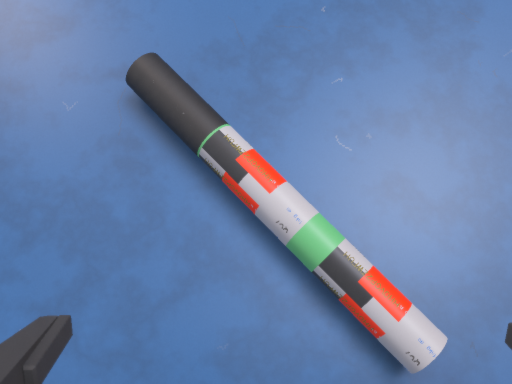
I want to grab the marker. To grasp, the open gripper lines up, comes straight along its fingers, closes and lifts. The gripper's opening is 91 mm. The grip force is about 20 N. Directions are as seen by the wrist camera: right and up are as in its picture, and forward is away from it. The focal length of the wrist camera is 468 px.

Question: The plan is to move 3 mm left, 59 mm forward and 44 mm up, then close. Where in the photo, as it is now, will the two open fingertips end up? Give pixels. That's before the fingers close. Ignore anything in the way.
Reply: (132, 142) and (403, 149)

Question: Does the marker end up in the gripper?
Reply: No

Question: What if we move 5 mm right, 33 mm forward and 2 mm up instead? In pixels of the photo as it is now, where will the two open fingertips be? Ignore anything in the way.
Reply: (137, 282) and (460, 288)
